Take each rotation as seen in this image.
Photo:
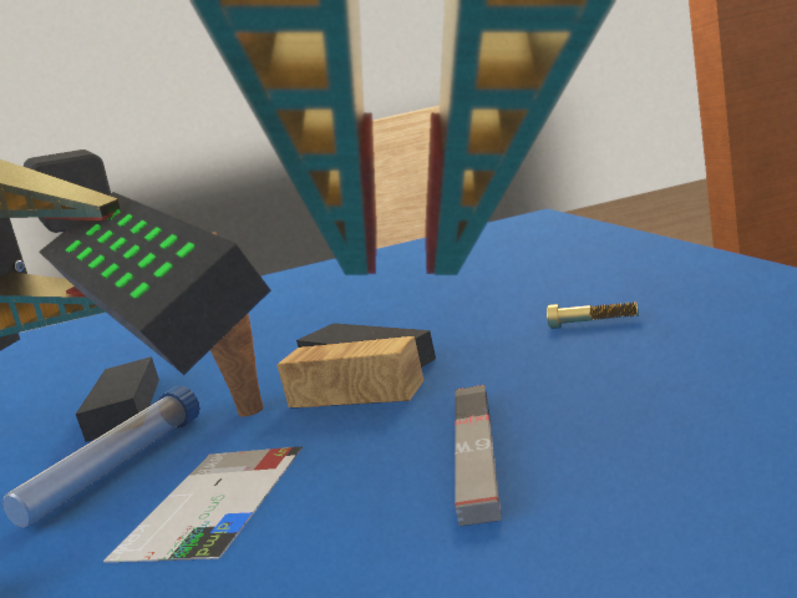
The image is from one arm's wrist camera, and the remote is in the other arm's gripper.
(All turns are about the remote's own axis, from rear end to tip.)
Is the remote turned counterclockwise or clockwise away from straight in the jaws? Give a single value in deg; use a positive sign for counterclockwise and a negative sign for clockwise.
27
